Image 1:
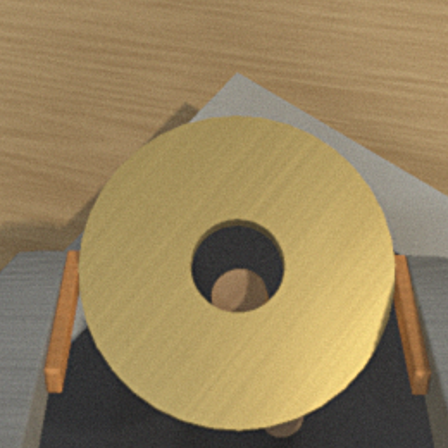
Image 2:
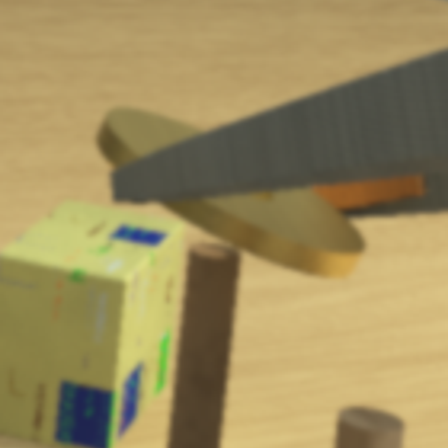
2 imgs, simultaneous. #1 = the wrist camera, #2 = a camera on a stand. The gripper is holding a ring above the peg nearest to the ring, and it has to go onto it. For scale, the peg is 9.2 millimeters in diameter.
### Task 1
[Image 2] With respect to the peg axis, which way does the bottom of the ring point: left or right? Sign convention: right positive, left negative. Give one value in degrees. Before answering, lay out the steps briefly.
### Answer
Bottom at (223, 202)
10 mm back along its center line: (248, 151)
If it were straight, that would be at (229, 145)
The difference has a component of 19.5 px right
At about 5.87 px/mm, that's 19.5 / 5.87 = 3.3 mm
Its top leans asin(3.3 / 10) = 19° that way, so its bottom points left
So: -19
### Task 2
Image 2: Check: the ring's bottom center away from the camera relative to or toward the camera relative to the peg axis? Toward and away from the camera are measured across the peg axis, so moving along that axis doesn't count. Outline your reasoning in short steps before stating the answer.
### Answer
Image 2: bottom at (223, 202), peg at (215, 250)
Image 1: bottom at (237, 270), peg at (238, 294)
Let g be the gap along the axis, d the offset away from image 2's camera, and s the offset to the right in image 2
s ≈ 0.5 mm
In image 2 it looks 8.2 mm out along the axis: 0.97 g + 0.26 d = 8.2
In image 1 it looks 1.0 mm across the axis (right is positive): 0.97 d + 0.25 s = 1.0
Solving: g = 8.2 mm, d = 0.9 mm
So: away
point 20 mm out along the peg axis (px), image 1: (218, 236)
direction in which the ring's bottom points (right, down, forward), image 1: [-0.04, 0.31, 0.95]
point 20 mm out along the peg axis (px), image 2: (227, 135)
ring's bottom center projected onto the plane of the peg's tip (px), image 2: (218, 249)
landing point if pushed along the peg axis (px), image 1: (244, 293)
